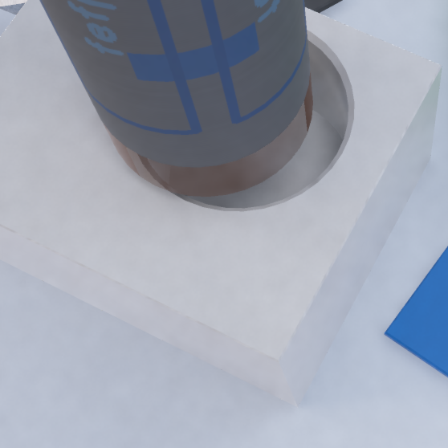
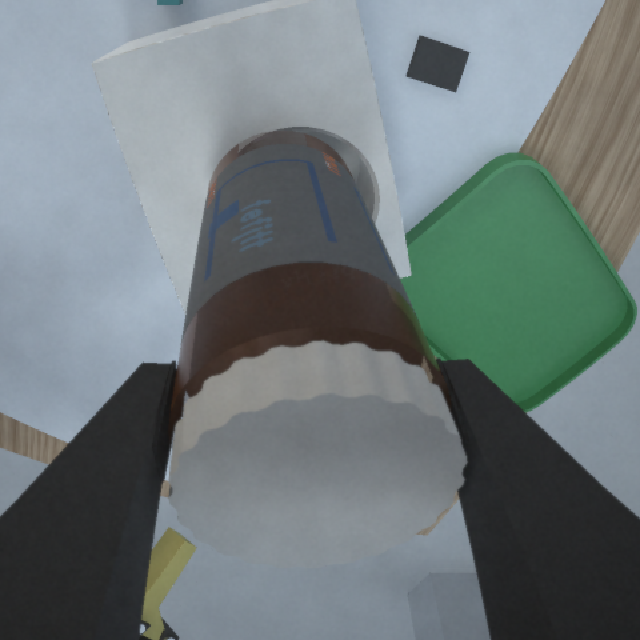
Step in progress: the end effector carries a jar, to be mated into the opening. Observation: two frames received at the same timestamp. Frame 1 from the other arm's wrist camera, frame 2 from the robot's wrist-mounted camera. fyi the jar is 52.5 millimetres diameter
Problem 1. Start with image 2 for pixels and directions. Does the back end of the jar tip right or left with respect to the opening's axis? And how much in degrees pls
2.0° right
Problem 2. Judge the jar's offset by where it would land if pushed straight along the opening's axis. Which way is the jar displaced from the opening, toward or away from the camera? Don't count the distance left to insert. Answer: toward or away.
toward
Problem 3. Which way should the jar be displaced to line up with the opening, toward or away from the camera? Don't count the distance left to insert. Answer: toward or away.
away
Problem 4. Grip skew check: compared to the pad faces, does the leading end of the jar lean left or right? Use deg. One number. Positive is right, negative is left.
-2.7
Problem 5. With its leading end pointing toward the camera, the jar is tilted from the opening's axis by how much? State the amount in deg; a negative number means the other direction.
-0.2
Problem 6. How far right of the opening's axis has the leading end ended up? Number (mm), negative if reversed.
-6.2
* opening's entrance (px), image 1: (242, 108)
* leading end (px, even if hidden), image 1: (211, 109)
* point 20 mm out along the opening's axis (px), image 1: (230, 65)
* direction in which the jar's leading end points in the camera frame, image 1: [-0.03, 0.36, 0.93]
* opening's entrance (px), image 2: (299, 205)
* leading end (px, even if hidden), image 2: (281, 199)
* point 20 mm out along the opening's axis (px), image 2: (302, 230)
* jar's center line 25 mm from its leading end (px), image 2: (285, 231)
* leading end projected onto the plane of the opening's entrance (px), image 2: (281, 195)
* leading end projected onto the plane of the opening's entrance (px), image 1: (214, 116)
